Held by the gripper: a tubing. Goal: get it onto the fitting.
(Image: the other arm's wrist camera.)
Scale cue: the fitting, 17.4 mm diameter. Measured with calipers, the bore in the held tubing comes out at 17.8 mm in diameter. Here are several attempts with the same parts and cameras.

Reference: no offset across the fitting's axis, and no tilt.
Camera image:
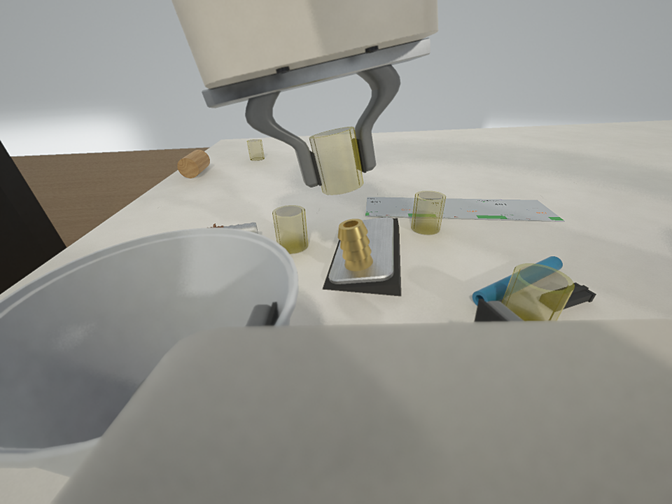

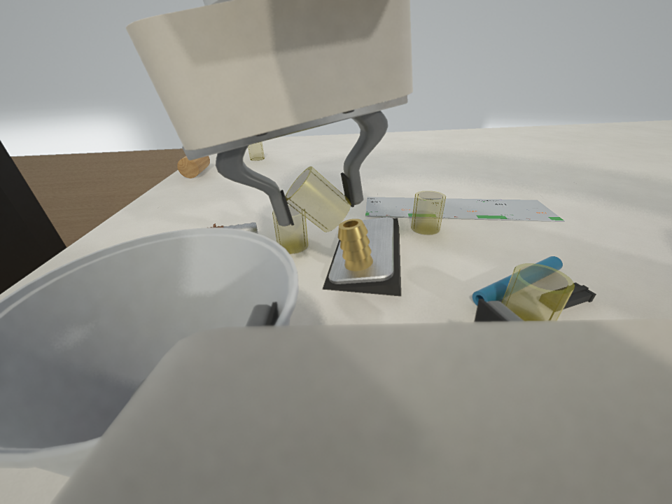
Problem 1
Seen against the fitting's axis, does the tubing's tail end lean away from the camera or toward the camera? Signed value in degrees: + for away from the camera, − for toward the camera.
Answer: -5
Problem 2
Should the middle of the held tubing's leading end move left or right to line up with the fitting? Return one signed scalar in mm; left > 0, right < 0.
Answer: -6.4
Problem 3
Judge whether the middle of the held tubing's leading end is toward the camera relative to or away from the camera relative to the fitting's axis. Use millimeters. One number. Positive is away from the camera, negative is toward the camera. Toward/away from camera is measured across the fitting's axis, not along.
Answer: -1.1
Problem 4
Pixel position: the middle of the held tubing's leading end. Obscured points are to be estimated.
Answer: (336,215)
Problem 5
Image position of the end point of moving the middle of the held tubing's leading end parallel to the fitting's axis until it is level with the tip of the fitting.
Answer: (339,227)

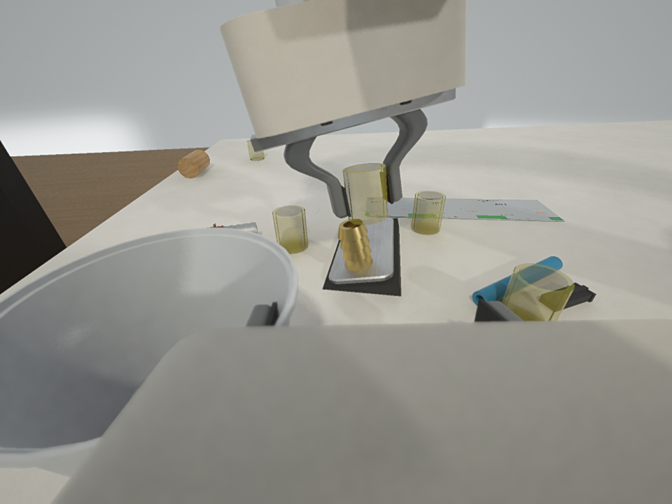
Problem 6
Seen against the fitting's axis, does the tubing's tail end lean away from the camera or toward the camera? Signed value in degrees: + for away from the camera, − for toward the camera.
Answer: 2
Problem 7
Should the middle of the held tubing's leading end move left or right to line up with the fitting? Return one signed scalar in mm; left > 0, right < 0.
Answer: 10.1
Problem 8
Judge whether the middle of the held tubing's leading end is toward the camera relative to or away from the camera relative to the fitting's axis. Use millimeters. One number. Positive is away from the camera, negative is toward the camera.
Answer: 1.6
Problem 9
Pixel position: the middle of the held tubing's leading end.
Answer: (368,217)
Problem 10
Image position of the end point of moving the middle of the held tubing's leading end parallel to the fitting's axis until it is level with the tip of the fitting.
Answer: (368,219)

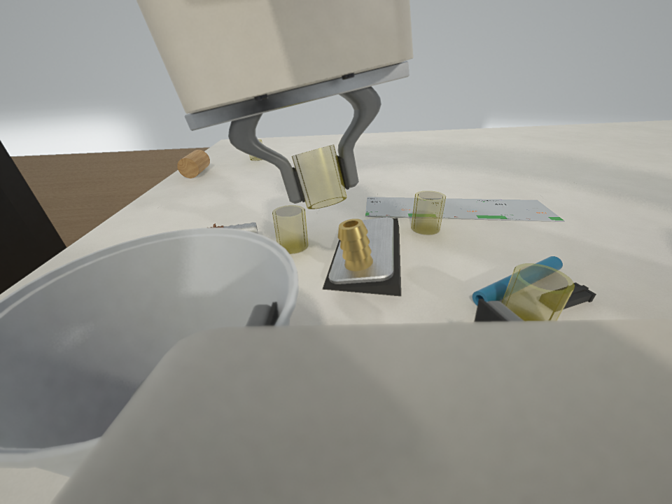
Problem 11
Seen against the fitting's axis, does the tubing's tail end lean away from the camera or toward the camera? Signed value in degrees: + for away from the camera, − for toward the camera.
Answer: 9
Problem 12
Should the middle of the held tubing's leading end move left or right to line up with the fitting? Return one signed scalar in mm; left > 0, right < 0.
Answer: -9.8
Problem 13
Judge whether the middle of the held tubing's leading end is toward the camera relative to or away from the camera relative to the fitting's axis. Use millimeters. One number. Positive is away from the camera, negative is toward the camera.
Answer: -0.4
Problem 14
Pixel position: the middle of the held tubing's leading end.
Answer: (327,202)
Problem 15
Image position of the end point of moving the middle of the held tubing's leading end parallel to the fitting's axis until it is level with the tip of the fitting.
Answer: (333,228)

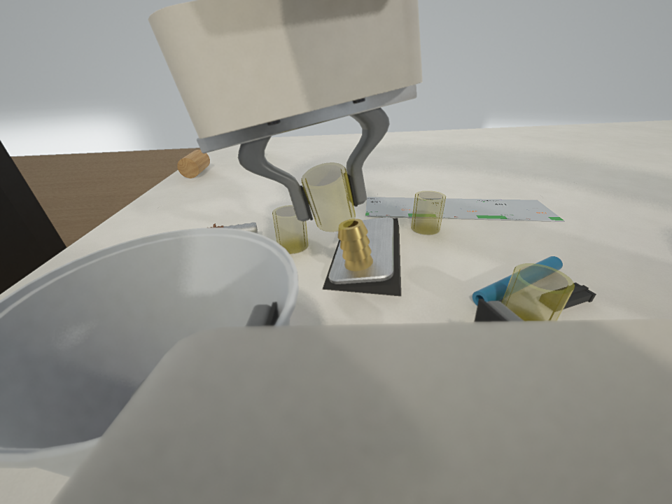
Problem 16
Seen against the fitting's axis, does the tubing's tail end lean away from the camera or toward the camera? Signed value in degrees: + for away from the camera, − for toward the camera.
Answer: -17
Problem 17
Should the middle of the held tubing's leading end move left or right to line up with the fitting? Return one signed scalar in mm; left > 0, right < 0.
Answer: -7.3
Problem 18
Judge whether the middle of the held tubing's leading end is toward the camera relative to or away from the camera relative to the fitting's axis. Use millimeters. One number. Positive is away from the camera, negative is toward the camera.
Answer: -1.6
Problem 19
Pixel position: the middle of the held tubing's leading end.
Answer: (335,218)
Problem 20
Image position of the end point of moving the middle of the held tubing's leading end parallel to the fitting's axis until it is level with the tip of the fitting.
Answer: (338,228)

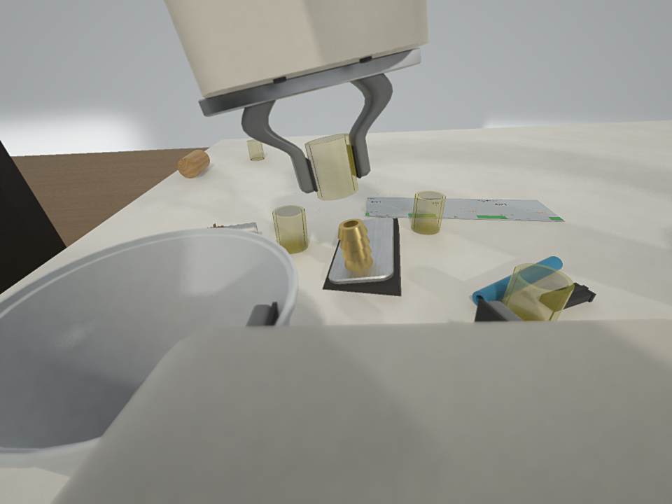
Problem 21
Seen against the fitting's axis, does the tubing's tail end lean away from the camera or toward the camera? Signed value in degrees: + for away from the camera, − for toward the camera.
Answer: 0
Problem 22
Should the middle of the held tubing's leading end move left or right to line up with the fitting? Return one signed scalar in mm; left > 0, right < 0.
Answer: -3.1
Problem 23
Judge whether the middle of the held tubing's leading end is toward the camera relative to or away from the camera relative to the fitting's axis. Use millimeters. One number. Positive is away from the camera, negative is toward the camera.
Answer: 1.0
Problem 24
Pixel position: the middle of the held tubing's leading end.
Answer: (338,192)
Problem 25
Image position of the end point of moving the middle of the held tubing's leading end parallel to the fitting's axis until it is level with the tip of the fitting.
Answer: (345,224)
